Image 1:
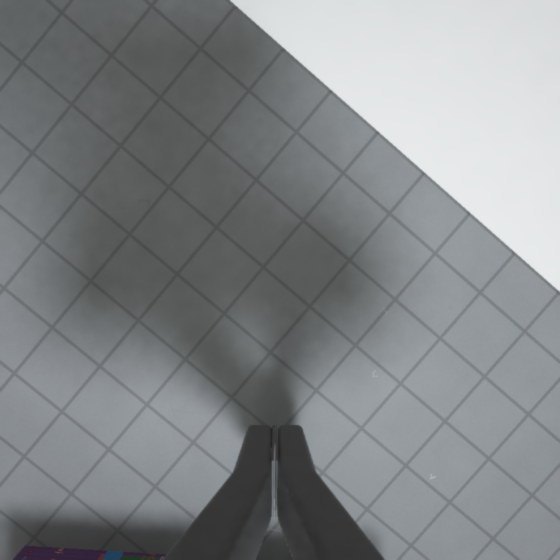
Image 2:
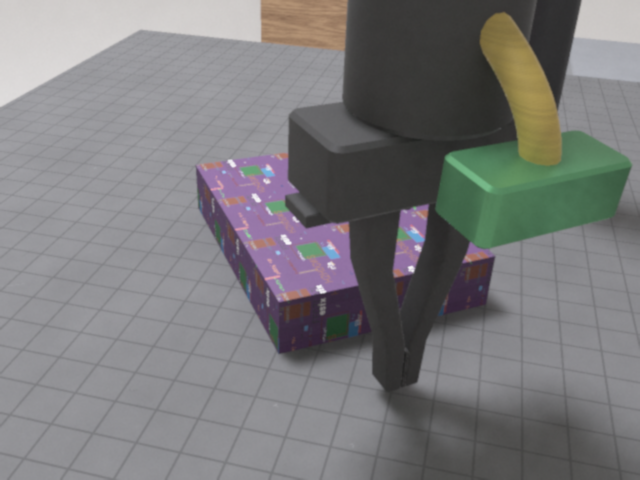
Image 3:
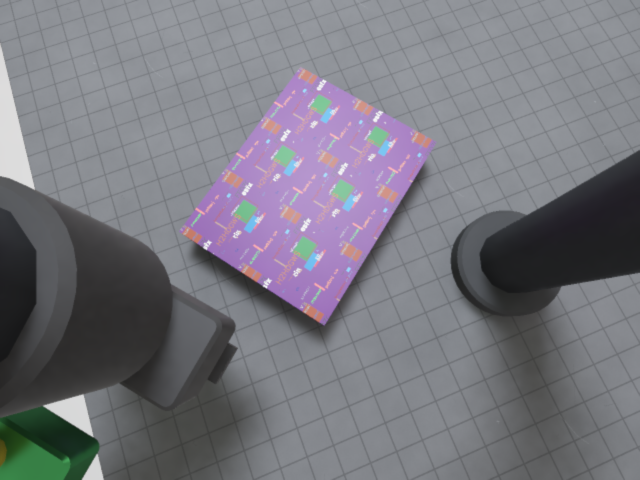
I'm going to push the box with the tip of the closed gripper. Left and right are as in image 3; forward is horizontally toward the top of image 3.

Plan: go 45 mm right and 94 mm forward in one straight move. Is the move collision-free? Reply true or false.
false
